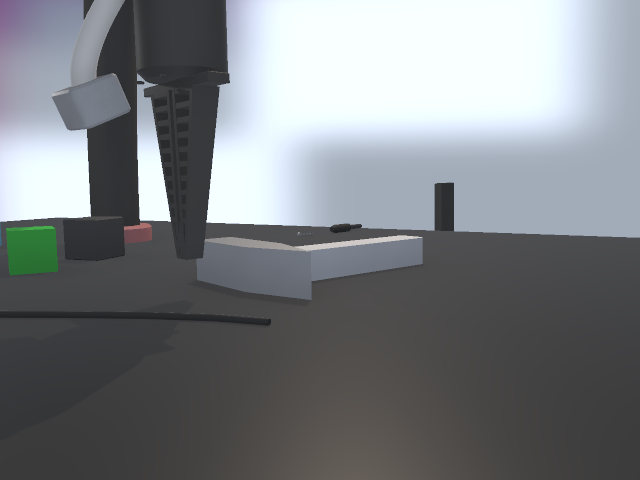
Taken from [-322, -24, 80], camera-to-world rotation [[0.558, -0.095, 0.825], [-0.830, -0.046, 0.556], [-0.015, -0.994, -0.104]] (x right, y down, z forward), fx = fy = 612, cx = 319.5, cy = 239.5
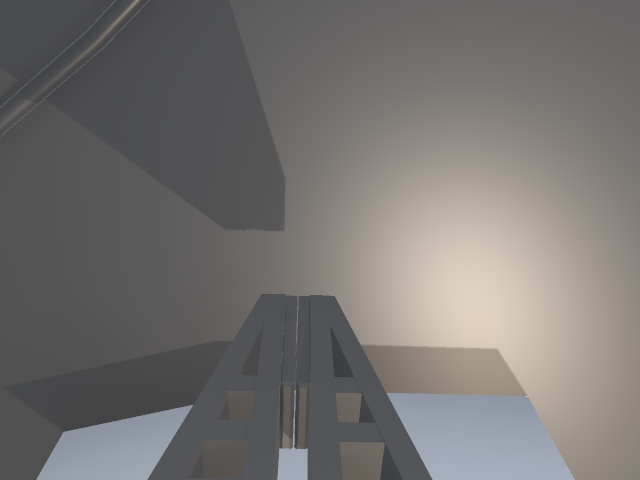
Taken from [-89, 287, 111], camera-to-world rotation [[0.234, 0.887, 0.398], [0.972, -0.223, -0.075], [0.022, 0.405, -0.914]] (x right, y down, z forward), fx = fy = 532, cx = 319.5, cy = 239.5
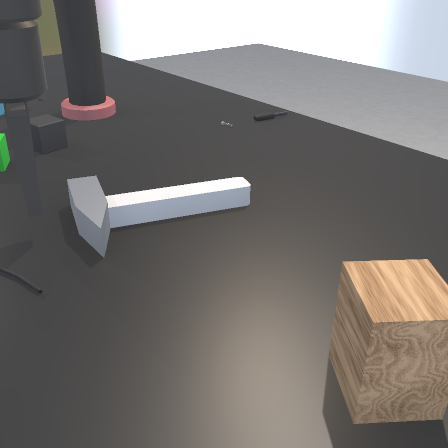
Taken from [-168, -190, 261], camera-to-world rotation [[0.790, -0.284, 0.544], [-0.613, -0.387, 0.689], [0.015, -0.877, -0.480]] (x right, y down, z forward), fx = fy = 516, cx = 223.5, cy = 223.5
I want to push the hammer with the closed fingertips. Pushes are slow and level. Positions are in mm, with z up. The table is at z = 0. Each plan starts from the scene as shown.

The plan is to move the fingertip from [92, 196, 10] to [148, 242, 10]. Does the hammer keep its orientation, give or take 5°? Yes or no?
No

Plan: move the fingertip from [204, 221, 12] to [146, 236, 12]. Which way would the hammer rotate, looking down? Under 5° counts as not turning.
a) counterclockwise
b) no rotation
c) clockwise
b

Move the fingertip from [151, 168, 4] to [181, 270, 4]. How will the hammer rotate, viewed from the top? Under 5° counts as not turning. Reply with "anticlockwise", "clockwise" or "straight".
anticlockwise
